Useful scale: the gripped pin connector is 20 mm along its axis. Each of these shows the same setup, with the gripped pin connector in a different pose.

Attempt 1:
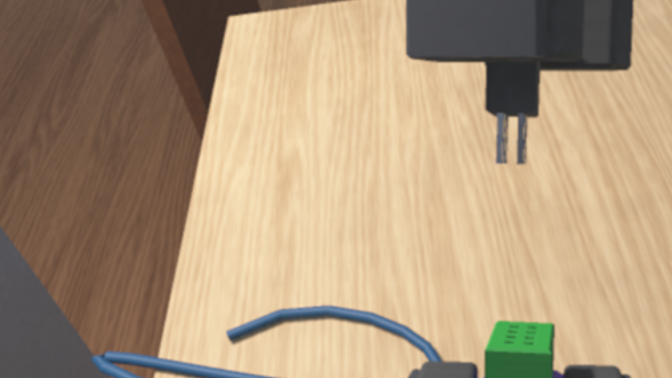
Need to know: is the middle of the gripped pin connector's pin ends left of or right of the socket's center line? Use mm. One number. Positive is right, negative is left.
-1.8

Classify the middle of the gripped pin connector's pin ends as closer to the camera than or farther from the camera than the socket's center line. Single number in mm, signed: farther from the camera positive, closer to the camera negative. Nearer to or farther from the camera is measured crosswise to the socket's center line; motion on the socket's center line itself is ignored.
-3.1

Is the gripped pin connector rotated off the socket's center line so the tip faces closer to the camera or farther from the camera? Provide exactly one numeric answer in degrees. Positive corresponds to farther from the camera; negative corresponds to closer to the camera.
-3
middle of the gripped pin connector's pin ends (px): [511, 163]
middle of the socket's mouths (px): [521, 334]
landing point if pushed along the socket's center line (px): [507, 340]

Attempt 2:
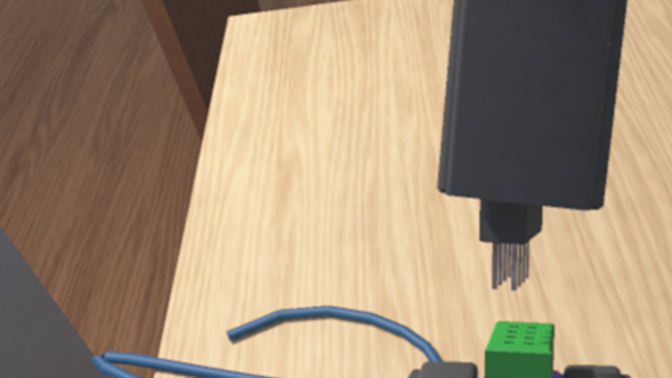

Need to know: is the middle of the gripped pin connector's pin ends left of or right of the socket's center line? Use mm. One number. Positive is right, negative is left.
-1.6

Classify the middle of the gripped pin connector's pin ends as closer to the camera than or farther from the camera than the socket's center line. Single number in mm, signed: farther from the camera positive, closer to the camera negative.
-1.1

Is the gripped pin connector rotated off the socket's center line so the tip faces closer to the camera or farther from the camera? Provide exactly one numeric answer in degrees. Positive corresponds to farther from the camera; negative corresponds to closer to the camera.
0
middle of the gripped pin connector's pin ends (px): [511, 283]
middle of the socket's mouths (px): [521, 334]
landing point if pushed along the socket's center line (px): [509, 336]

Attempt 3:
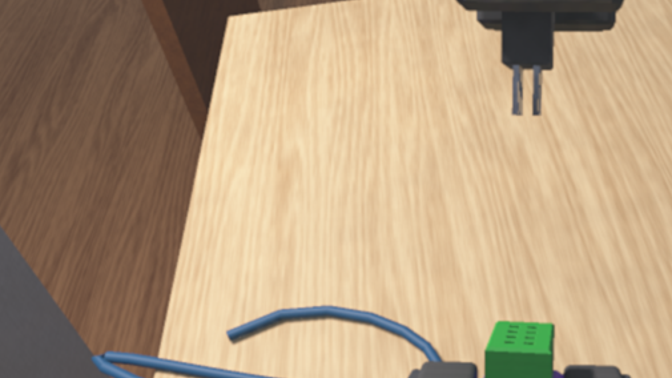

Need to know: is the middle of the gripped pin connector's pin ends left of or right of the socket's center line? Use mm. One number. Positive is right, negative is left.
0.0

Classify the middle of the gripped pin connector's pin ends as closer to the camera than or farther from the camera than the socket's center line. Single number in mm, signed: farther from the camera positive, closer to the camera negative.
0.0

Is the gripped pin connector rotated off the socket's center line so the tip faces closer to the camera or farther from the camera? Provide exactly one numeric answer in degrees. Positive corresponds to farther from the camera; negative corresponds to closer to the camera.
0
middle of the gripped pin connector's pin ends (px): [527, 115]
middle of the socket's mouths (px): [521, 334]
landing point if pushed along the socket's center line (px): [521, 334]

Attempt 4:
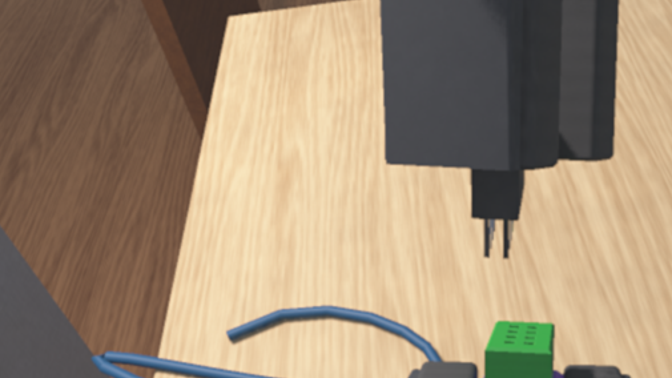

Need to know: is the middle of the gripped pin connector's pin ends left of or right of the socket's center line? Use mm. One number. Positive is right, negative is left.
-3.4

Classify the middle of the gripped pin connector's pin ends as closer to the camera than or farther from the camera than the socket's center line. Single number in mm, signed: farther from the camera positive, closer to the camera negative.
2.7

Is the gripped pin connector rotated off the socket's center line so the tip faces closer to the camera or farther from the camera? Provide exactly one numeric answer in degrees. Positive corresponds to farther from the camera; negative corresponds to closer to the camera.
19
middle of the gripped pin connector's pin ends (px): [499, 243]
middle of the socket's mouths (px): [521, 334]
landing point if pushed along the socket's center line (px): [497, 328]

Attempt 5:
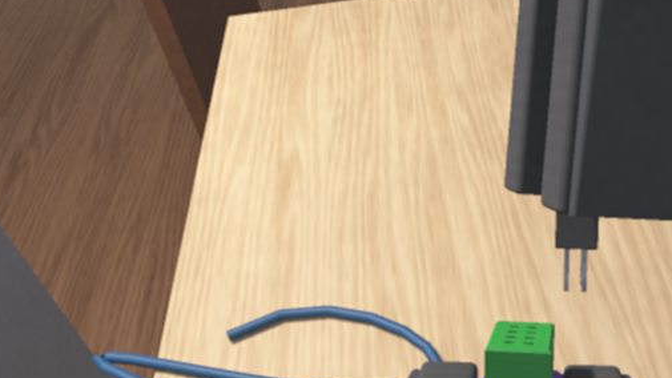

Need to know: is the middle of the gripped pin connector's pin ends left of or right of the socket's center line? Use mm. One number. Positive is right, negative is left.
7.2

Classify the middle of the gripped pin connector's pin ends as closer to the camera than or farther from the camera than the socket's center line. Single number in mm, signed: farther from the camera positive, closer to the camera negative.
11.2

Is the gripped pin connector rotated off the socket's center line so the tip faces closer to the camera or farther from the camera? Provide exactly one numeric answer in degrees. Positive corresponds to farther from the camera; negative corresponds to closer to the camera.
-3
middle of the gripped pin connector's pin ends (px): [574, 286]
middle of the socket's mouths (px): [521, 334]
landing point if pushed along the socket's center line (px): [573, 315]

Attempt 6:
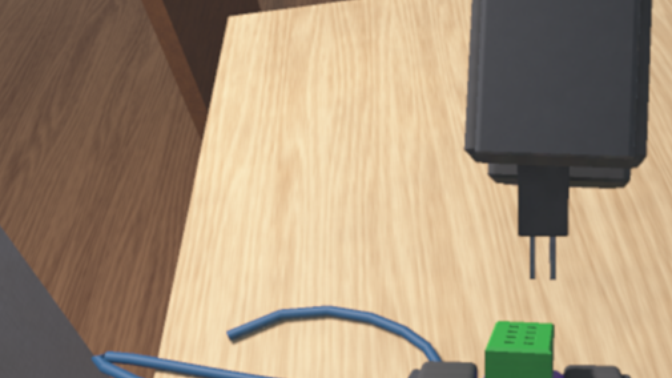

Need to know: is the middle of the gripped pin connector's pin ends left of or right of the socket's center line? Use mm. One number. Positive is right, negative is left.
2.5

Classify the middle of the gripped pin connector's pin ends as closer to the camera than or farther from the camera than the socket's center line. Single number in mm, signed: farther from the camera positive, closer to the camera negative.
-3.0

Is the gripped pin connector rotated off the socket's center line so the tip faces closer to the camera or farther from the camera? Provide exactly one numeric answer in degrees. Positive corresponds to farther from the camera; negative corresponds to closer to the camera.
13
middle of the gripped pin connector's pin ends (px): [542, 266]
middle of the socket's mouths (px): [521, 334]
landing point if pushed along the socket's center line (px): [540, 341]

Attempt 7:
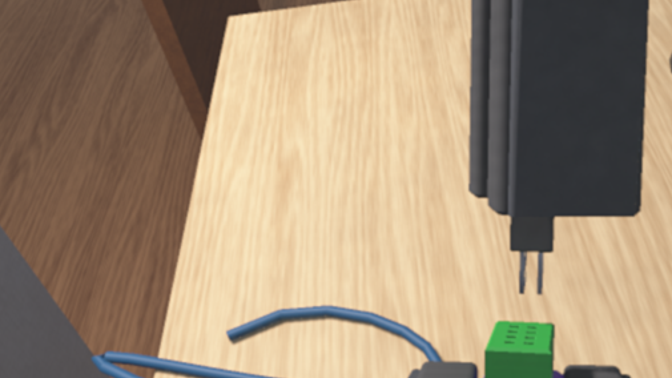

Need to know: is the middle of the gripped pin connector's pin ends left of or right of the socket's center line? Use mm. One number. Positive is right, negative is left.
1.1

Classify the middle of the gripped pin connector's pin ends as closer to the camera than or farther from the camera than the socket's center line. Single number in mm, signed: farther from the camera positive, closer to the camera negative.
9.0

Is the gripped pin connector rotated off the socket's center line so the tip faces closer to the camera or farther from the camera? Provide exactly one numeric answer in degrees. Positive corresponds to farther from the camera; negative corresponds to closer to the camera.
0
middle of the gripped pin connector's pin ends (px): [531, 287]
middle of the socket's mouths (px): [521, 334]
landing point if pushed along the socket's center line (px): [530, 317]

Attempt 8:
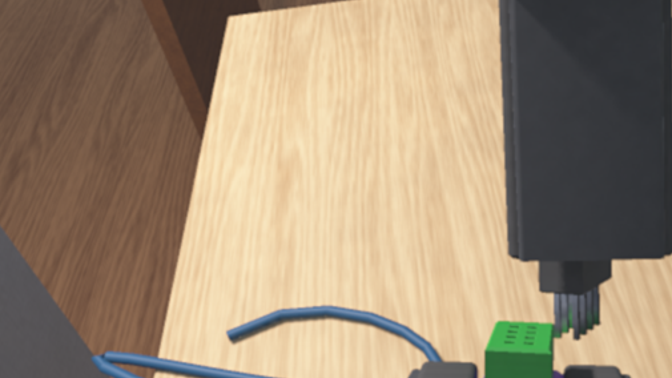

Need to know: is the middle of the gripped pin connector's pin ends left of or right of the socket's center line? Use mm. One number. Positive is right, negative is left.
7.5

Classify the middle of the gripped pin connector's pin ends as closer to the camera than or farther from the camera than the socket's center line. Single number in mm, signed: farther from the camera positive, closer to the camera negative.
-0.4

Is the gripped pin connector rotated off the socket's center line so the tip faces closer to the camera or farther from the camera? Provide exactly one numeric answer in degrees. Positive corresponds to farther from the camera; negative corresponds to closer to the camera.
0
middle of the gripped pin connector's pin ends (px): [578, 331]
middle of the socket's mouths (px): [521, 334]
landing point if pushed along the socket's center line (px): [578, 337]
